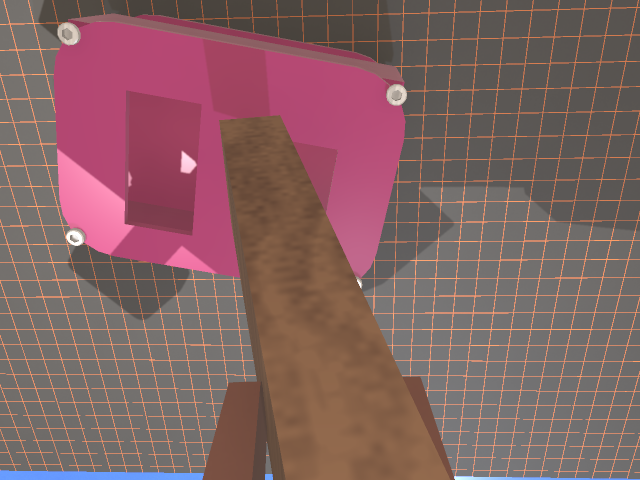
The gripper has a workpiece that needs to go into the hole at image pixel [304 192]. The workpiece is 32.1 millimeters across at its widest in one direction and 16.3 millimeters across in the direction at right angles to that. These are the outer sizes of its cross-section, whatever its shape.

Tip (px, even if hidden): (254, 170)
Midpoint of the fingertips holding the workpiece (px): (325, 395)
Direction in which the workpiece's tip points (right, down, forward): [-0.23, -0.53, 0.82]
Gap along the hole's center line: 20.4 mm
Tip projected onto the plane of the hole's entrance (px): (264, 150)
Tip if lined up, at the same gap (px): (299, 216)
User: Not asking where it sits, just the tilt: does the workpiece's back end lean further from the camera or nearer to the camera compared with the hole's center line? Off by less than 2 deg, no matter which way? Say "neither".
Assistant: neither
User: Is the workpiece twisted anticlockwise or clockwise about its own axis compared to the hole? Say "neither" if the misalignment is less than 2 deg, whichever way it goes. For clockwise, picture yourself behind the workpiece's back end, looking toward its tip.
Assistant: Anticlockwise
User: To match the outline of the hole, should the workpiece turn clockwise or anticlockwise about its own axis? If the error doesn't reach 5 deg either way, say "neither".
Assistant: Clockwise
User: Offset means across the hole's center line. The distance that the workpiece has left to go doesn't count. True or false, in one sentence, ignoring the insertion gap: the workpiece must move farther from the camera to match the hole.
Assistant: True, it must move farther from the camera.
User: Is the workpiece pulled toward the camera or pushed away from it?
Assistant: pulled
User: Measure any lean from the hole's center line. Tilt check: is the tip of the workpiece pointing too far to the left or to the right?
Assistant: left
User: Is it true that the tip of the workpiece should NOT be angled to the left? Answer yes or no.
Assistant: yes
